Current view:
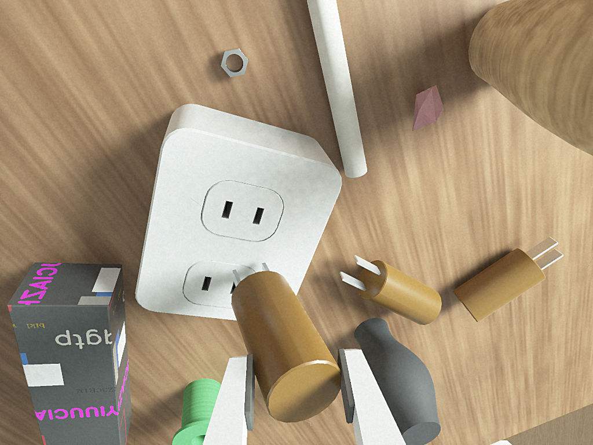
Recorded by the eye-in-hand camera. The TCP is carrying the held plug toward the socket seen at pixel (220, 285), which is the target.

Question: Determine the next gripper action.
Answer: Swing the held plug's back end 10° left and 4° away from the camera, pivoting on its leading end. Roll it 20° clockwise, as seen from its back end. Shift the held plug 13 mm left and 9 mm away from the camera. Then guide it straight in.
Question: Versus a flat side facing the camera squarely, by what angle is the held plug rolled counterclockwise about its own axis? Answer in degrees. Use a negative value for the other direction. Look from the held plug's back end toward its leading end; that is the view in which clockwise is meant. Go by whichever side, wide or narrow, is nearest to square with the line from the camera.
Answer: -15
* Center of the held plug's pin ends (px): (249, 271)
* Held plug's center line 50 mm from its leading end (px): (288, 355)
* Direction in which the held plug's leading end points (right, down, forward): [-0.35, -0.42, 0.84]
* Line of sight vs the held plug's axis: 36°
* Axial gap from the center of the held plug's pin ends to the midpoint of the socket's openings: 4 mm
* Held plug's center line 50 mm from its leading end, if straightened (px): (262, 369)
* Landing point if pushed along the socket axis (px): (248, 266)
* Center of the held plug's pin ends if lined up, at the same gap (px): (221, 291)
